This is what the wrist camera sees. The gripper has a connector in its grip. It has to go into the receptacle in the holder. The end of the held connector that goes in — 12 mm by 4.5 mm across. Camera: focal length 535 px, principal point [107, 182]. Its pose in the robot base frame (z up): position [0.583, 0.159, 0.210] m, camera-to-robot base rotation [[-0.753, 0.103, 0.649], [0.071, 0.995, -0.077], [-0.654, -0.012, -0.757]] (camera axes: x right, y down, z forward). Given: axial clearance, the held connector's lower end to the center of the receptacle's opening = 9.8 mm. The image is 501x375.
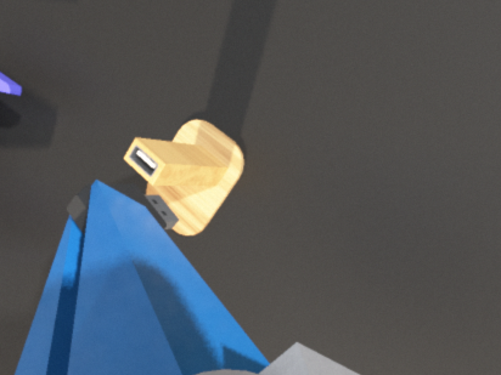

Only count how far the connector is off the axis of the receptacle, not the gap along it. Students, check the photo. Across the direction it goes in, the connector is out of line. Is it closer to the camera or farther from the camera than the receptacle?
Closer
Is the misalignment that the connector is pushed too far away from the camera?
No
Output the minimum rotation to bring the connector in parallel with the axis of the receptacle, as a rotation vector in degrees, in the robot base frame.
[1, -1, 0]
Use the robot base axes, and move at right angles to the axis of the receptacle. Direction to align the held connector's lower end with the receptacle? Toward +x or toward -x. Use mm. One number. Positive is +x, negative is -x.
15
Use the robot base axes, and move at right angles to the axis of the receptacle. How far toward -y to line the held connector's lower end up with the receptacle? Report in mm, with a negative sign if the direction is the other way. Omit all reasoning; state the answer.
20
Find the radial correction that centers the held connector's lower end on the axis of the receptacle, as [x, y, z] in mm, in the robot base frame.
[15.0, -19.6, 0.0]
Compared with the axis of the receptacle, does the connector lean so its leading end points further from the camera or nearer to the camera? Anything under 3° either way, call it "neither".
neither
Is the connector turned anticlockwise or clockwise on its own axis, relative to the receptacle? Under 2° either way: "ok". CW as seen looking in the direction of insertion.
clockwise
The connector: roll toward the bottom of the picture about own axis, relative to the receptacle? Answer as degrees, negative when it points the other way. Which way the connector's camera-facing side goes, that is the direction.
7.8
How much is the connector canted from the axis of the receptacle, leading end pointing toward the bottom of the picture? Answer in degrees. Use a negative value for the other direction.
-0.8
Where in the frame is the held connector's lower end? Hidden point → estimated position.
[165, 211]
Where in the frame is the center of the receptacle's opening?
[143, 160]
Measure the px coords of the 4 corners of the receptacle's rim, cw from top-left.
[136, 146], [157, 165], [150, 176], [129, 156]
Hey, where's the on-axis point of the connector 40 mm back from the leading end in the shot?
[82, 217]
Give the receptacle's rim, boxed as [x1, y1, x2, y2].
[129, 146, 157, 176]
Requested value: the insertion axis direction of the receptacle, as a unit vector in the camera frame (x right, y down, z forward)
[0.65, 0.01, 0.76]
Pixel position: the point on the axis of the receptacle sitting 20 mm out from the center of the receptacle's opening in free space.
[108, 158]
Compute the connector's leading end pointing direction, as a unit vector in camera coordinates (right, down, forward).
[0.67, 0.00, 0.74]
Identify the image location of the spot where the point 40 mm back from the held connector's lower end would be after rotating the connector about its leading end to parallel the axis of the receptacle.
[84, 215]
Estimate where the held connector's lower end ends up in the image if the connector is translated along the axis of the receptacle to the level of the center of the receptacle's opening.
[181, 210]
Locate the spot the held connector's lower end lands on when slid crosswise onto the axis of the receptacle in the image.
[126, 159]
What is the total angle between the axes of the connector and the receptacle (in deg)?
1.5°
